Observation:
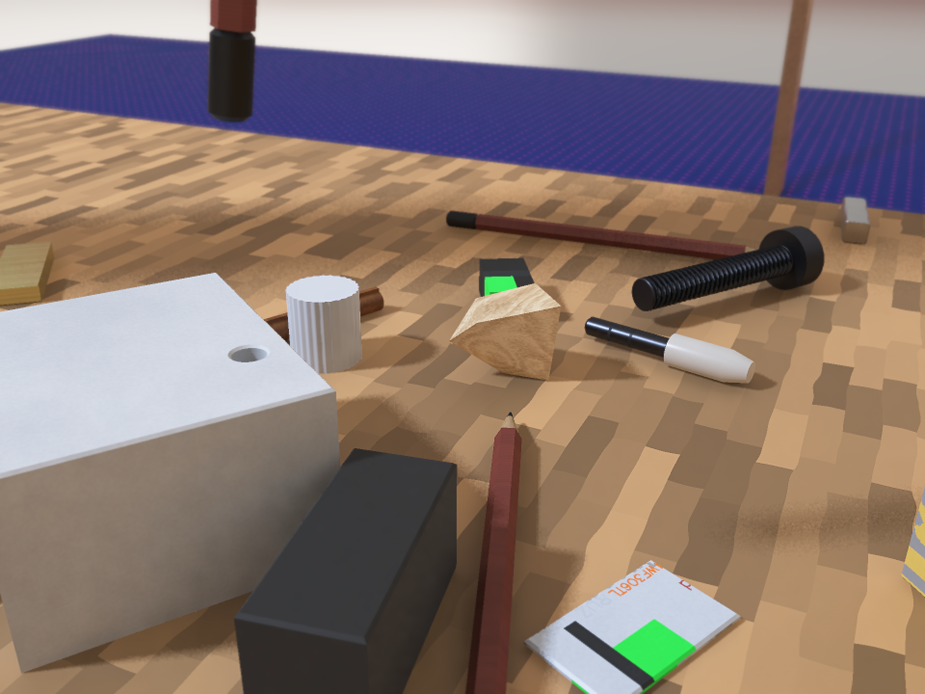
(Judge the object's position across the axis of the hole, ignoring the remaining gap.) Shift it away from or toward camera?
Away
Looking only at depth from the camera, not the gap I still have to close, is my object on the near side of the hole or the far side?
It's on the near side.
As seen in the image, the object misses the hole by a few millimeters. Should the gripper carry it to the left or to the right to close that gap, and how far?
To the left, 0.9 mm
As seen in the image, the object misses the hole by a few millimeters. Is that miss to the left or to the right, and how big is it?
To the right, 0.9 mm
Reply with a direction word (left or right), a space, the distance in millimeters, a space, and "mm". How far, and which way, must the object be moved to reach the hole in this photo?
left 0.9 mm
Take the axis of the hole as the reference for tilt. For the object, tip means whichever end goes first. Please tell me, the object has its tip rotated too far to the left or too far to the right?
Too far to the left.
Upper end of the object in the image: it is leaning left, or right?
right
